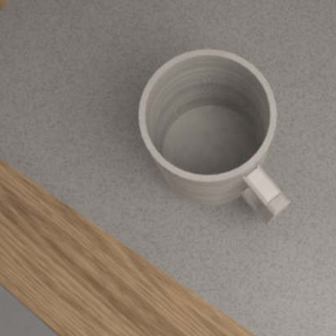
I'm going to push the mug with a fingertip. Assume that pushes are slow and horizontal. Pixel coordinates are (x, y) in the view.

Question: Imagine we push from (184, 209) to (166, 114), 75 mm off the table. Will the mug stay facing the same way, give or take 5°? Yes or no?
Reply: No
